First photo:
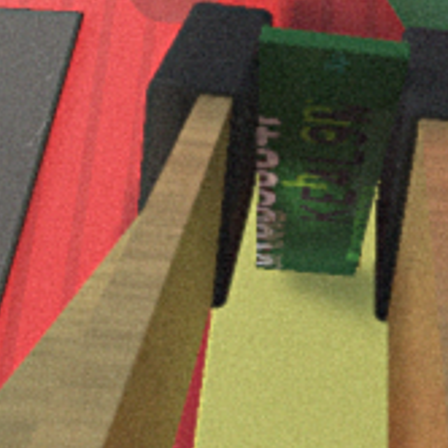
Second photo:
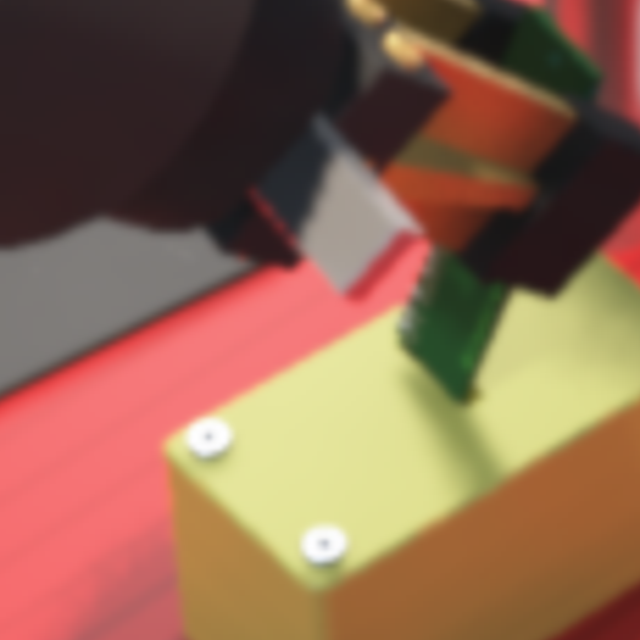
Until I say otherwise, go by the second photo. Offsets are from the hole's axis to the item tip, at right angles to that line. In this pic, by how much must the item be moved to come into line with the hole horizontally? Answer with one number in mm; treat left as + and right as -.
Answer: -1.5 mm

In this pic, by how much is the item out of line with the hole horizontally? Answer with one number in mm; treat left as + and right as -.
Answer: +1.5 mm

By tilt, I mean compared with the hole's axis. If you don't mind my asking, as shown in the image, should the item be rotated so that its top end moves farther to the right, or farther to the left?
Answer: Its top end should move 18° farther to the left.

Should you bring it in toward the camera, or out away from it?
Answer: Out away from it

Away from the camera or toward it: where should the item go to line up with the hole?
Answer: Away from it

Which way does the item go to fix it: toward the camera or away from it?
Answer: Away from the camera, 1.2 mm.
